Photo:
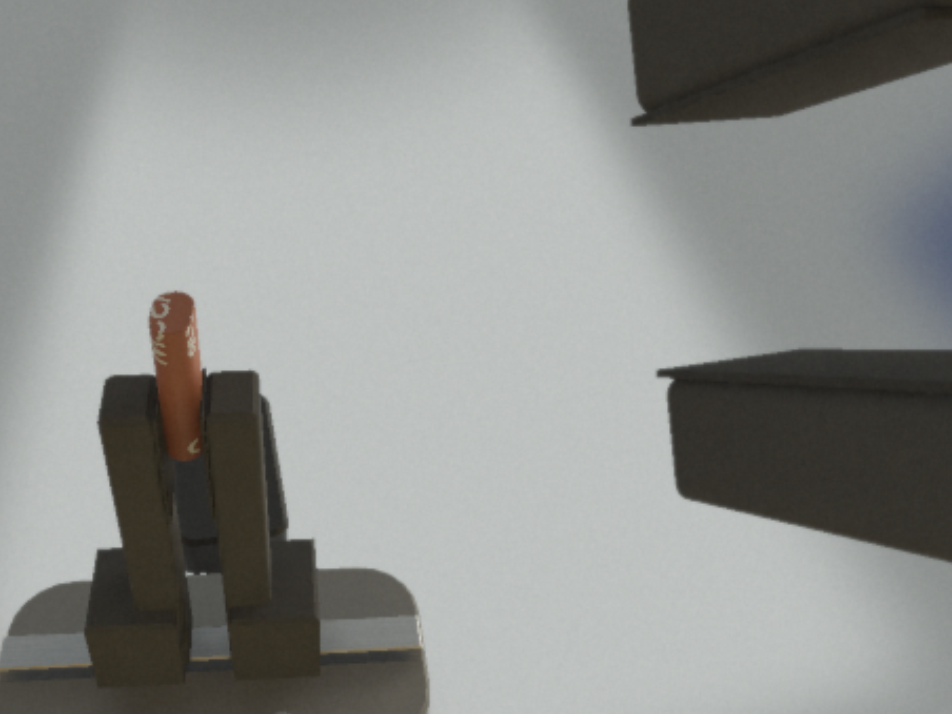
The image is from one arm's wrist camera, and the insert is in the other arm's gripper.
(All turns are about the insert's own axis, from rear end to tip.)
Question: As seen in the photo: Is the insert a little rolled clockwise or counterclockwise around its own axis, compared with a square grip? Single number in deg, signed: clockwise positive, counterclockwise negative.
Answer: 5.4
